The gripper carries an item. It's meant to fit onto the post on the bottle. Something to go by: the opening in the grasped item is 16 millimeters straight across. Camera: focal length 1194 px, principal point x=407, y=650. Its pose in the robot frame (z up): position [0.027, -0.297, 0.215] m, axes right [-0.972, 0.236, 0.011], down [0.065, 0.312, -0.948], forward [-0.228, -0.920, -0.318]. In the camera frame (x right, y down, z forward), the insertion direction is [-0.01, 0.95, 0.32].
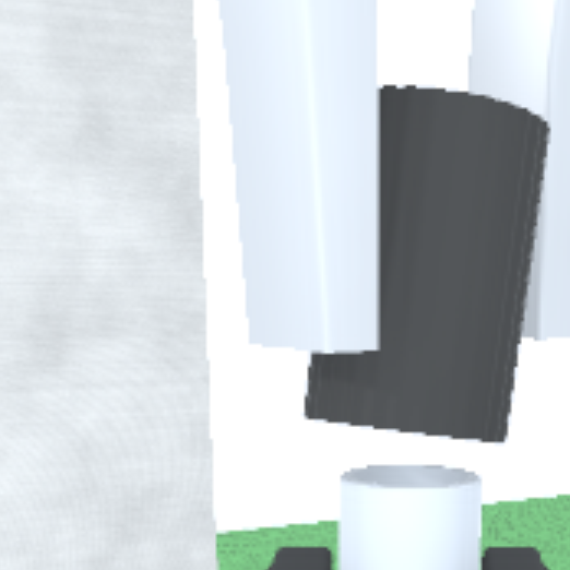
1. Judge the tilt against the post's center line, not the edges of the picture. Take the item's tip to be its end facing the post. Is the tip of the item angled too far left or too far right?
Too far left

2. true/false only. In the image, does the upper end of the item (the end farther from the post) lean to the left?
false

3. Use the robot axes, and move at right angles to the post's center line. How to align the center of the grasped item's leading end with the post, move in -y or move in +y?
+y

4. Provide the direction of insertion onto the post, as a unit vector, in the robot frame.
[0.00, 0.00, -1.00]

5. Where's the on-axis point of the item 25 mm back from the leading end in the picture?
x=436, y=170

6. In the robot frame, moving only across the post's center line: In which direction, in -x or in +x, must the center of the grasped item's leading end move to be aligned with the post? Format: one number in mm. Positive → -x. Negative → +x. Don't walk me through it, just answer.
-0.2

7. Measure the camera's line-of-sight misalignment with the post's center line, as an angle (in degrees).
80°

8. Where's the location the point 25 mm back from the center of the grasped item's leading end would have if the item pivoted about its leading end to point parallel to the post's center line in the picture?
x=408, y=164

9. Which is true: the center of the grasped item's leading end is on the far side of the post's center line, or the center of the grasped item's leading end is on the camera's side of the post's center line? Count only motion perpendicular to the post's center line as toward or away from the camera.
far side

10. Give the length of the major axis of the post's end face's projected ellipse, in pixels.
143 px

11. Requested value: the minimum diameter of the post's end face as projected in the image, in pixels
26 px

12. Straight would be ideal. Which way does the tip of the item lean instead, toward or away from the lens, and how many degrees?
Toward the lens, 7°

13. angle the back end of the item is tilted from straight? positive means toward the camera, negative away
-7°

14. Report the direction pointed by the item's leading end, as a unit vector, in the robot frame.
[0.14, 0.09, -0.99]

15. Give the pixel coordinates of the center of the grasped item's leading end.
x=404, y=430

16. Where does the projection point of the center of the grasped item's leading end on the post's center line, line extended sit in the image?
x=411, y=435

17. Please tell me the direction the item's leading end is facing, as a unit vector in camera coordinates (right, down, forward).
[-0.12, 0.97, 0.20]

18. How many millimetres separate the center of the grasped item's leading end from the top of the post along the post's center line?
3.9 mm

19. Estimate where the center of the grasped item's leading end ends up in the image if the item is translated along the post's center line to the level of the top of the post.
x=404, y=469

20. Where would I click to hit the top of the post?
x=410, y=475
